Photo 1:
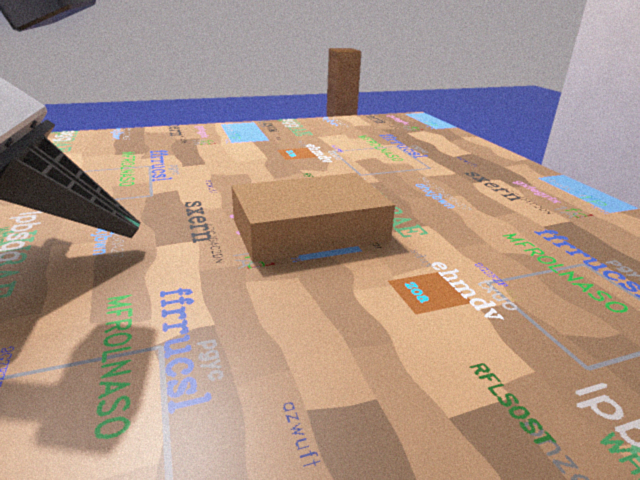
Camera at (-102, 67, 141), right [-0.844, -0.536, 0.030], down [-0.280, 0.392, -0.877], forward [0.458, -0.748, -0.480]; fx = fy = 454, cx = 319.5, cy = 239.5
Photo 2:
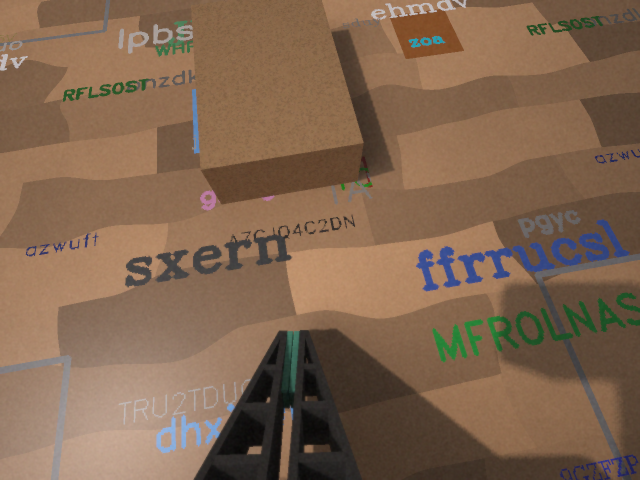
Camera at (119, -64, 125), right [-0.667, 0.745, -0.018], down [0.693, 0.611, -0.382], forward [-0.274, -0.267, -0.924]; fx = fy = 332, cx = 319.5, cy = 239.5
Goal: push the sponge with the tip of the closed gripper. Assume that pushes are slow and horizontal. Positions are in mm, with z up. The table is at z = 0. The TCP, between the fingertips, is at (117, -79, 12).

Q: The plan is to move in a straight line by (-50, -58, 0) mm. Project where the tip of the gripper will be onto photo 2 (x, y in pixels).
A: (277, 148)

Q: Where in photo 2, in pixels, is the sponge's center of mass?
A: (272, 91)

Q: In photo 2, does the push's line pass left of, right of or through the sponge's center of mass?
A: Through it

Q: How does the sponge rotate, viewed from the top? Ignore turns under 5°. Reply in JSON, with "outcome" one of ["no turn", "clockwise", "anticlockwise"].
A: {"outcome": "no turn"}
